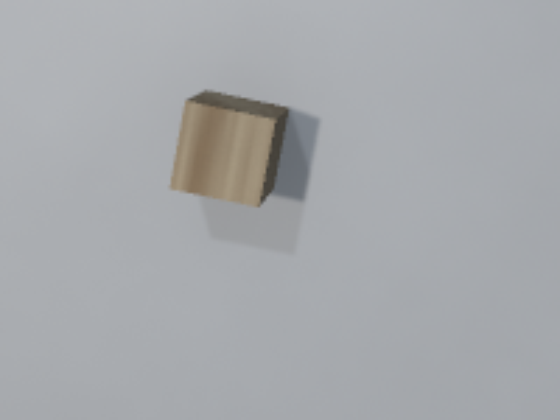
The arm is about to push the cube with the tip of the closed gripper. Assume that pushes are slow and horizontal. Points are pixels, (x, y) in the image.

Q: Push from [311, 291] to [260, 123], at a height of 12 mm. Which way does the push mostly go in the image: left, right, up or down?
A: up

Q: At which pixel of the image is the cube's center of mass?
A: [231, 146]

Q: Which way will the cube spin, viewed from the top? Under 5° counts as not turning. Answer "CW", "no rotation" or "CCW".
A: CCW
